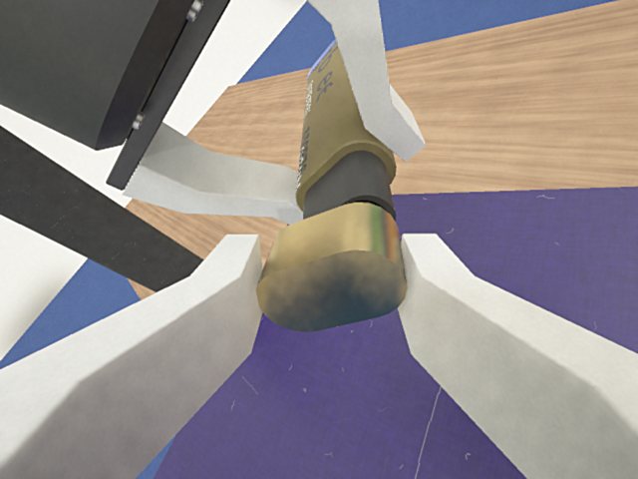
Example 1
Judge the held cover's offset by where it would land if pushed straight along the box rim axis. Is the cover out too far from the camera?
No
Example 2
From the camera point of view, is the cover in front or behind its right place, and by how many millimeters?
In front, 1.8 mm
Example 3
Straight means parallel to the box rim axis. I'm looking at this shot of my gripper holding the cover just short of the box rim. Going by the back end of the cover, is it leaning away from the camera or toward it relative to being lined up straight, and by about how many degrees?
Toward the camera, 9°
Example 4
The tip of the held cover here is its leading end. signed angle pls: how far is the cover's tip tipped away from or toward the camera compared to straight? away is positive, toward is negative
+9°
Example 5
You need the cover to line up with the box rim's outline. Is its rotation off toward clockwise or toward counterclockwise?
It's off toward clockwise.
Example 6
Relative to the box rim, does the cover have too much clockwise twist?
Yes.
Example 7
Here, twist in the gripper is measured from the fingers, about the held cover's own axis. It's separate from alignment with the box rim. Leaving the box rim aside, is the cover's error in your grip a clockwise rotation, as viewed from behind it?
No
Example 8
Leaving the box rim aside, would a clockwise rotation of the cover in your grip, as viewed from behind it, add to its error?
No
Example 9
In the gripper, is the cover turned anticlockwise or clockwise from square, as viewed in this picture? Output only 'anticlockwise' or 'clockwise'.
anticlockwise
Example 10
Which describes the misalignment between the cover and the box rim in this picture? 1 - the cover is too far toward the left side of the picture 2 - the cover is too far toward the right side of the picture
1
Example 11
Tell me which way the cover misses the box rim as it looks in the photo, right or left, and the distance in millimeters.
Left, 3.8 millimeters
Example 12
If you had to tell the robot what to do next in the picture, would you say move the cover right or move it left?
I'd say move it right.
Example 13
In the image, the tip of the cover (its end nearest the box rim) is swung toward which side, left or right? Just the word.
right
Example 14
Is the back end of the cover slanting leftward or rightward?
It slants leftward.
